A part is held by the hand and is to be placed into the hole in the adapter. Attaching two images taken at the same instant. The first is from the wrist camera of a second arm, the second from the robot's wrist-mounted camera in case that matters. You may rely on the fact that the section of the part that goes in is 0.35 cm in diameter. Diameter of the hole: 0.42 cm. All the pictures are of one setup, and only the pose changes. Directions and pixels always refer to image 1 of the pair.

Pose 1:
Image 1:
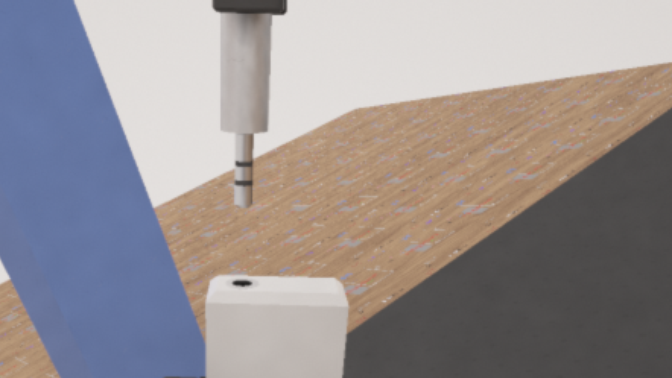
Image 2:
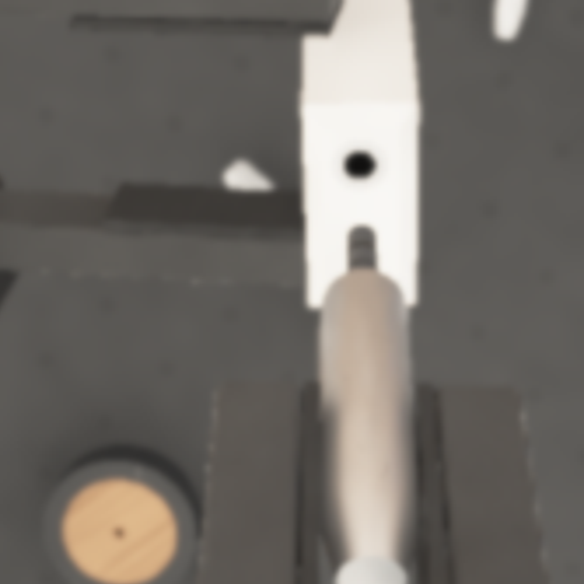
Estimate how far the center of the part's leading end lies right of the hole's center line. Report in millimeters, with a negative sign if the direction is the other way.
0

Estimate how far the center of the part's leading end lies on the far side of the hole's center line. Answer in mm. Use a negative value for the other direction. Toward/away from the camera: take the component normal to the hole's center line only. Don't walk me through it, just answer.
0
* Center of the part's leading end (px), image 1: [243, 206]
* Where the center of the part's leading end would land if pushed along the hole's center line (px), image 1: [242, 283]

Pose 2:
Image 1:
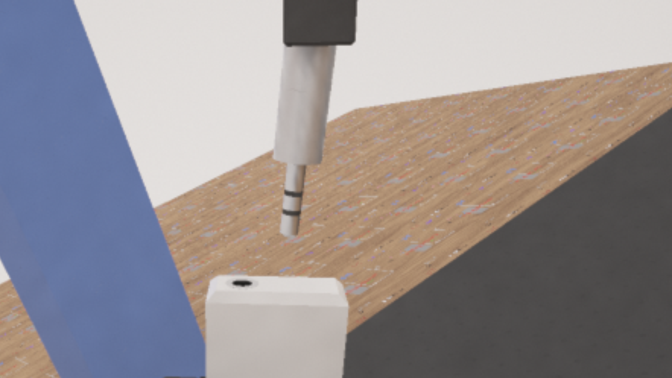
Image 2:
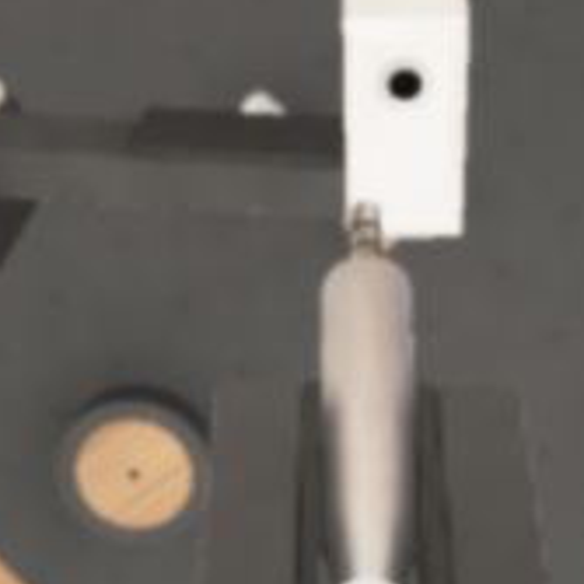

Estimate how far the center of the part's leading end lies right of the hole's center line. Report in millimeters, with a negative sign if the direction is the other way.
9

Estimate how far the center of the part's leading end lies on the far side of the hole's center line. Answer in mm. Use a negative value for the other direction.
-4
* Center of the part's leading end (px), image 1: [288, 235]
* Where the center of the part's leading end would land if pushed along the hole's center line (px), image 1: [286, 291]

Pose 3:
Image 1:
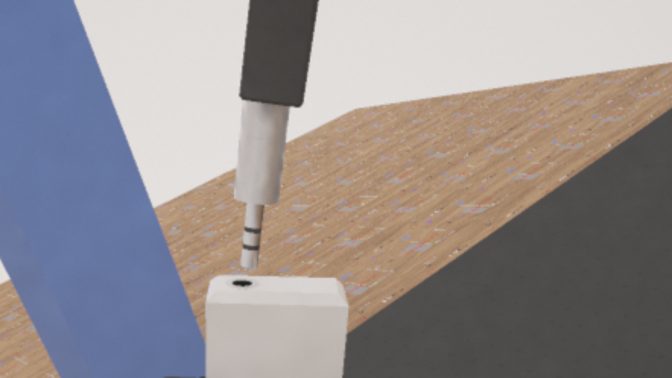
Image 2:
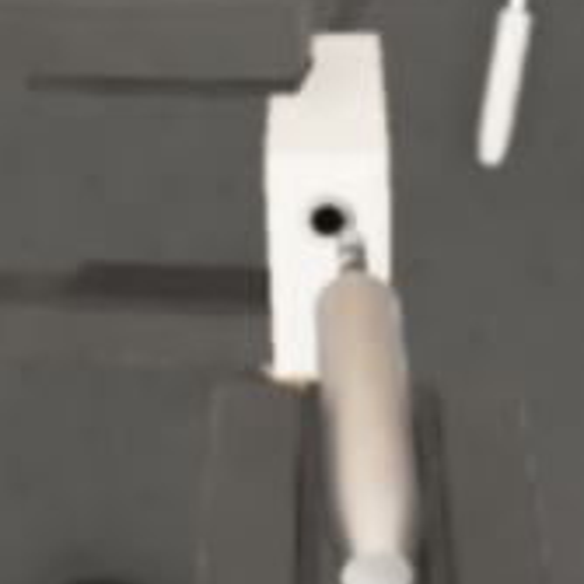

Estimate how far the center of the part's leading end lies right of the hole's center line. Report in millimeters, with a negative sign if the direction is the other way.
1

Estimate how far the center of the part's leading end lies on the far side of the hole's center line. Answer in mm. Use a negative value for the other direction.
3
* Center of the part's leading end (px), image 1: [248, 268]
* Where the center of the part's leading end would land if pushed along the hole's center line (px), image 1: [248, 279]

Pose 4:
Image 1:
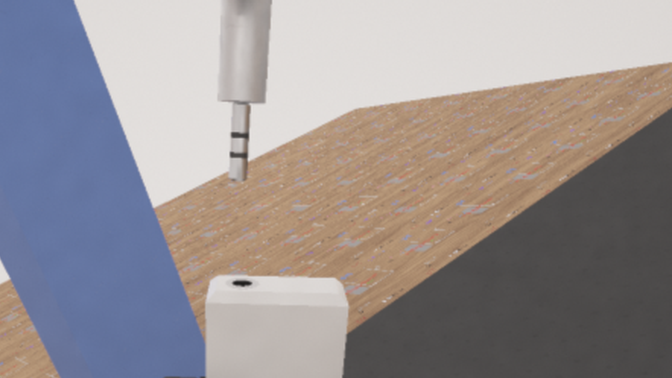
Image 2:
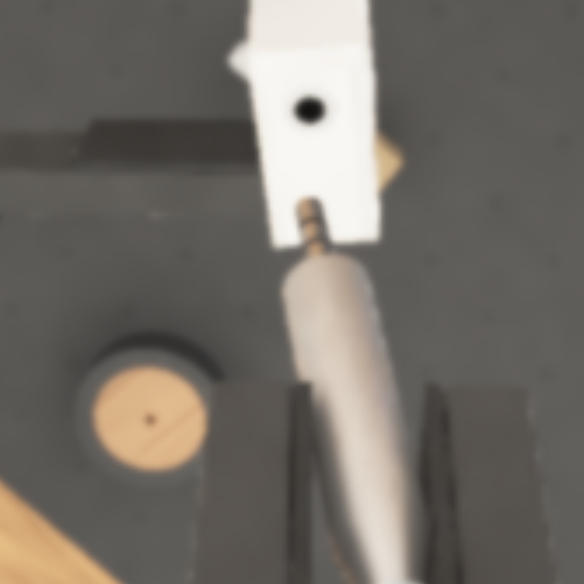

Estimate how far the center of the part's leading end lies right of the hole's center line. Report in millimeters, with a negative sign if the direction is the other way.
-1

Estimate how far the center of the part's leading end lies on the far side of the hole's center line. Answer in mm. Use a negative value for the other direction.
0
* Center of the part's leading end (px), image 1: [237, 180]
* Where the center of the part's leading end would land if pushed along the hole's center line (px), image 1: [236, 283]
